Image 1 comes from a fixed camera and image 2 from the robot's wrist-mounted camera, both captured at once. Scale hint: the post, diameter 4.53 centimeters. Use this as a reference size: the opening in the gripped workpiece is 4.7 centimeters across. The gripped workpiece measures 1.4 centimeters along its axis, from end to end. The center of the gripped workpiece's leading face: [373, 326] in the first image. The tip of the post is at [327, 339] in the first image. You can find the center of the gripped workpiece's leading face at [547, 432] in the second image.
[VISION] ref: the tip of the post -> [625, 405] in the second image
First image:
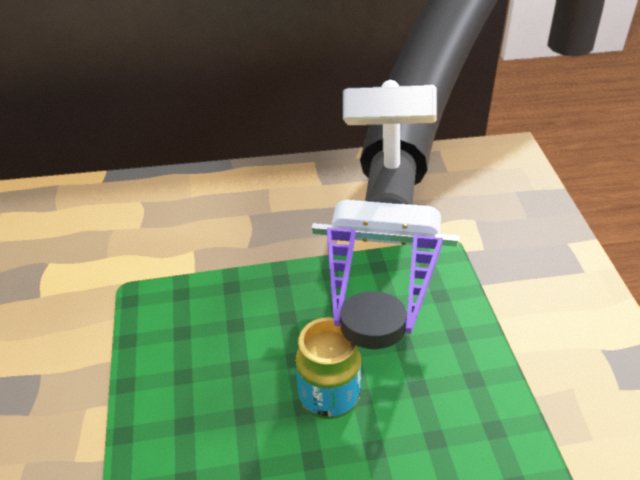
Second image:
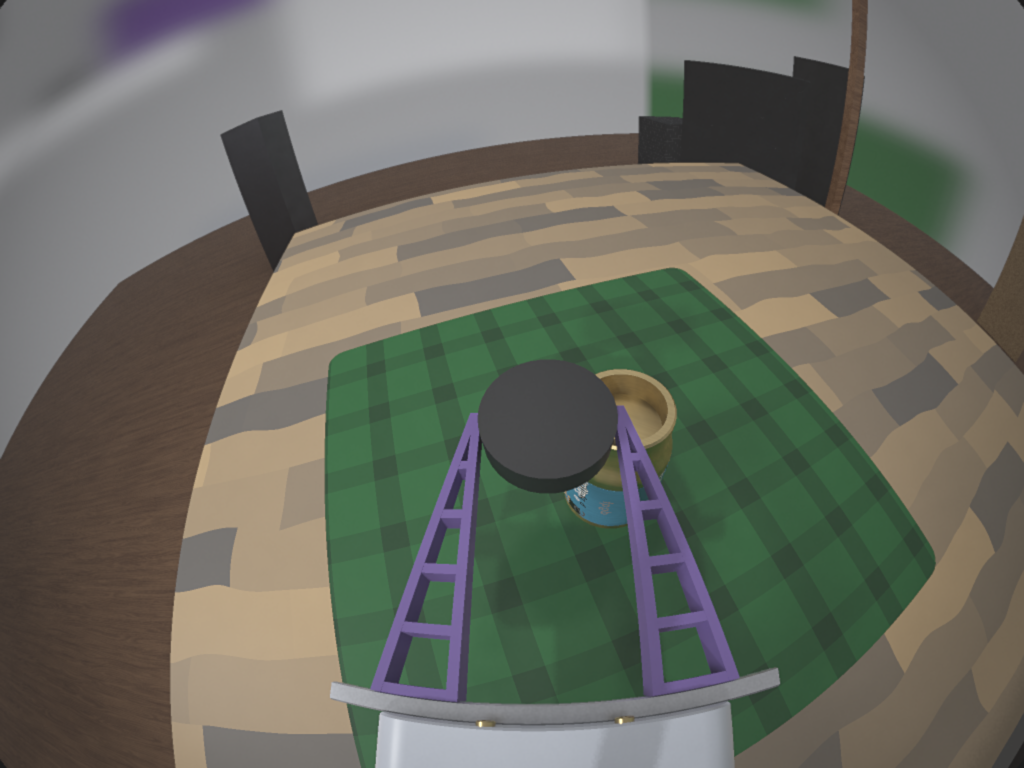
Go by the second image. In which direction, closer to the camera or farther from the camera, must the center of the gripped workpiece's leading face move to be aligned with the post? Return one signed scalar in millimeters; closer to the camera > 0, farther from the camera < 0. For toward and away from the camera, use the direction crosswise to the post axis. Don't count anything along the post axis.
-19.9
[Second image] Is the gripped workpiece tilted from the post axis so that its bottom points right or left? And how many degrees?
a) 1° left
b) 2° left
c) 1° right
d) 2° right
b
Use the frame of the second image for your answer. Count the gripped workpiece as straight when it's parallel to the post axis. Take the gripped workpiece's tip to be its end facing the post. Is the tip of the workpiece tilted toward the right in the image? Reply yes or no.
no
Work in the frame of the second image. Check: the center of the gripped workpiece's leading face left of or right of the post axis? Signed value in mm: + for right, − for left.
-30.4
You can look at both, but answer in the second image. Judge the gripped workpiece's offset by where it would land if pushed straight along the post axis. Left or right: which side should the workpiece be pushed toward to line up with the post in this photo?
right
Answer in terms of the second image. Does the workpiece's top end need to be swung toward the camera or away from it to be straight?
The top end needs to be swung away from the camera.
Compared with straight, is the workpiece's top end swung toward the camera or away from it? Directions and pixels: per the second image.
The top end is swung toward the camera.
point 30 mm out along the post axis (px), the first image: [327, 313]
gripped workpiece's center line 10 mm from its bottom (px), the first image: [373, 316]
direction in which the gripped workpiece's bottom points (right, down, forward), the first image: [0.03, 0.81, 0.58]
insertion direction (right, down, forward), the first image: [0.02, 0.73, 0.68]
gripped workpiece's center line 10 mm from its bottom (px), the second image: [547, 419]
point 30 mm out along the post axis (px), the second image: [633, 351]
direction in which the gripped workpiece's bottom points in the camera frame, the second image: [0.08, 0.60, 0.80]
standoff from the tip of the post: 3.4 mm
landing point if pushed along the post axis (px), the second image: [548, 438]
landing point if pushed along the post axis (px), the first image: [373, 329]
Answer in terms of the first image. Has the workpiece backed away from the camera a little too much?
Yes
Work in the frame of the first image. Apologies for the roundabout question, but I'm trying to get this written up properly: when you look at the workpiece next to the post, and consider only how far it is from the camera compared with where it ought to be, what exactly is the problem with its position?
It's too far from the camera
